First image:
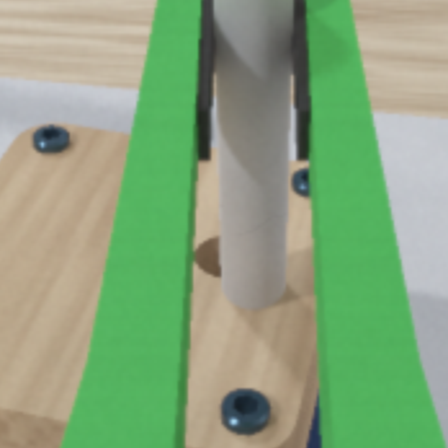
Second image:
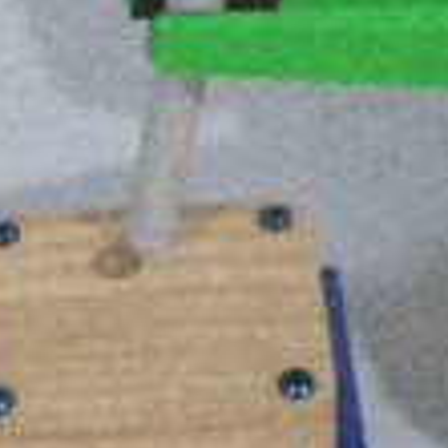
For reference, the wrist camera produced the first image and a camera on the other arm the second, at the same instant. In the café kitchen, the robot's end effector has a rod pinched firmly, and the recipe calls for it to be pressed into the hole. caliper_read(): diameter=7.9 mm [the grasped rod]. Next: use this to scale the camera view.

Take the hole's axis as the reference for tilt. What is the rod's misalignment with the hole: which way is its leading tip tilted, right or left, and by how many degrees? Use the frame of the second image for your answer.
Left, 12 degrees

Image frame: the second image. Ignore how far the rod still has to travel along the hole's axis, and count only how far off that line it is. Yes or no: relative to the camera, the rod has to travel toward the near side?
Yes

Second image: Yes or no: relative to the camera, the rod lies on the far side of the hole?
Yes

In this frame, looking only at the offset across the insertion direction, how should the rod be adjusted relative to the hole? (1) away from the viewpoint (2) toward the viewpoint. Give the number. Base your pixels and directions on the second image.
2

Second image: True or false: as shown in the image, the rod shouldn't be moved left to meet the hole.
False
